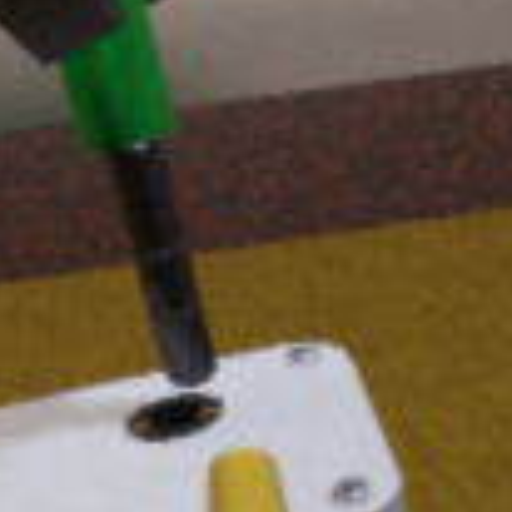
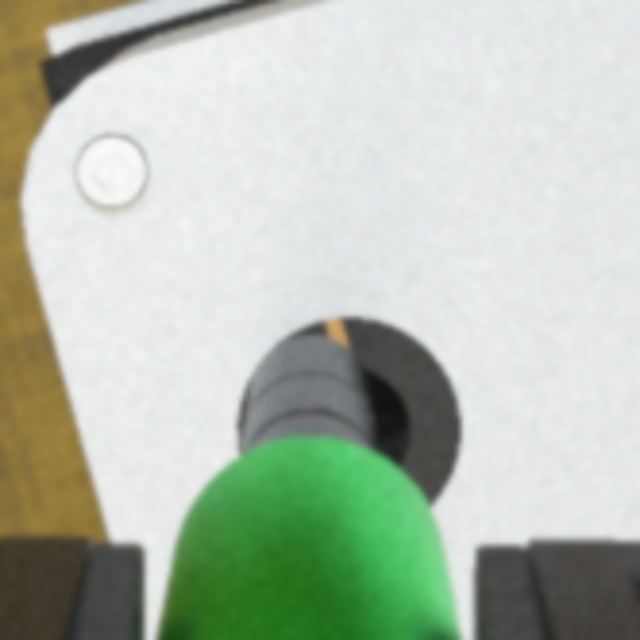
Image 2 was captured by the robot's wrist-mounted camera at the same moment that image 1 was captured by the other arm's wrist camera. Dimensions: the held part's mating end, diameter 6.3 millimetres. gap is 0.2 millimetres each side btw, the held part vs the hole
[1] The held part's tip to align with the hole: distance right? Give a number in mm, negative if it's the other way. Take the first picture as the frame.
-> -3.3
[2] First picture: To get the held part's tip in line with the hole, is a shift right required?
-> no
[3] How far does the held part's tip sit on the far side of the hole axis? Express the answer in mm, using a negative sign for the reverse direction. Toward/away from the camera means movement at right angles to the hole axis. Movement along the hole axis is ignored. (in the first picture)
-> 1.2
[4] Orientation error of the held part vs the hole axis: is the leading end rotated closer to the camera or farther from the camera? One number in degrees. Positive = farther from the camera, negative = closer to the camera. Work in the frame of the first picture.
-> -2
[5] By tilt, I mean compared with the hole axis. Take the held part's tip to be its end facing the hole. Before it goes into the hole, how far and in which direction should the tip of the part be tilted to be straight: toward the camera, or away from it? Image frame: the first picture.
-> 2° away from the camera
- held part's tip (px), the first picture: [194, 380]
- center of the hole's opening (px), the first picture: [174, 416]
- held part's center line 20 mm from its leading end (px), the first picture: [152, 222]
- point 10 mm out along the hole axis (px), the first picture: [156, 341]
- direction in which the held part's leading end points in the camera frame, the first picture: [0.21, 0.88, 0.43]
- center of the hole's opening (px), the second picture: [349, 430]
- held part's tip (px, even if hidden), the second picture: [310, 391]
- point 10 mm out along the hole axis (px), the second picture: [358, 473]
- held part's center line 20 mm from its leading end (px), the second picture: [309, 501]
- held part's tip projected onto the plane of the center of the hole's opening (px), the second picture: [308, 378]
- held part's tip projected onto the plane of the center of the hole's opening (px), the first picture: [200, 406]
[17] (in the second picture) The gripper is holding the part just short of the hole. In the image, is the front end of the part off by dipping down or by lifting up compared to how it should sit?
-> up
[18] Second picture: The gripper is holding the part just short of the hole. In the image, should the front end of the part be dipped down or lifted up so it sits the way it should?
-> down
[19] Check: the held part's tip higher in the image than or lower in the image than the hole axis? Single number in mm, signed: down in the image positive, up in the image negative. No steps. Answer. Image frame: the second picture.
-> -2.8
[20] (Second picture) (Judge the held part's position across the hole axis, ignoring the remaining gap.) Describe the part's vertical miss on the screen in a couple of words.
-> Too far up
